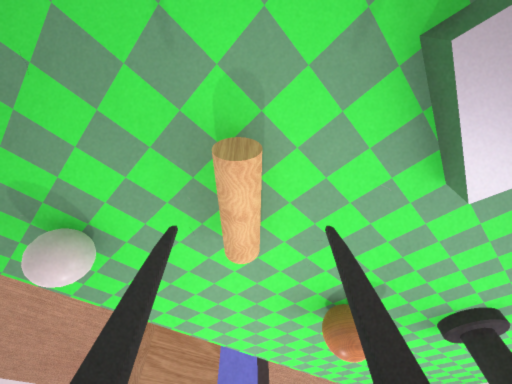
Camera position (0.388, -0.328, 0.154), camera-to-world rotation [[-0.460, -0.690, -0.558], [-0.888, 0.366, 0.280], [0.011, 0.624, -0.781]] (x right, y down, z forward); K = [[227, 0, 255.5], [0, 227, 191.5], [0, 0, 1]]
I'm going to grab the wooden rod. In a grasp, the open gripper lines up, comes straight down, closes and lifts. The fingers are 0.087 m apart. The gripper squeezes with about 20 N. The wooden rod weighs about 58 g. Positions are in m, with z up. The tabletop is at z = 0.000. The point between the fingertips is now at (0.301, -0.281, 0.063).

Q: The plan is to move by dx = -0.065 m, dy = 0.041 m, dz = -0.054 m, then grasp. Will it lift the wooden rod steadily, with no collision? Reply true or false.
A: true

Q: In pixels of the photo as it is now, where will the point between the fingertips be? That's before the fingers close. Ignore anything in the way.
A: (246, 239)
